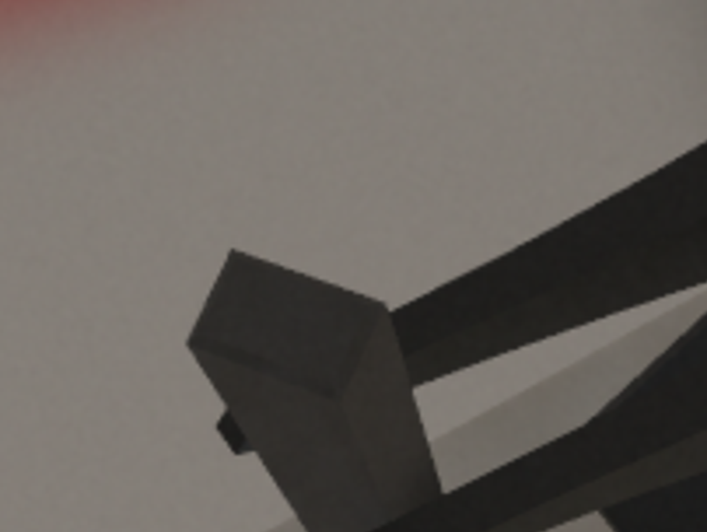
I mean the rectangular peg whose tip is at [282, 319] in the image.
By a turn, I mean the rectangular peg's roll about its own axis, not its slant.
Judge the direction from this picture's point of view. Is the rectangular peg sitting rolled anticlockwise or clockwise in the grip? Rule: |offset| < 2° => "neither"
Anticlockwise
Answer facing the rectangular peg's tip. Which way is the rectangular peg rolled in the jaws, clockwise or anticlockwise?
Anticlockwise
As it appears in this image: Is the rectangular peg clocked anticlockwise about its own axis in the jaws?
Yes
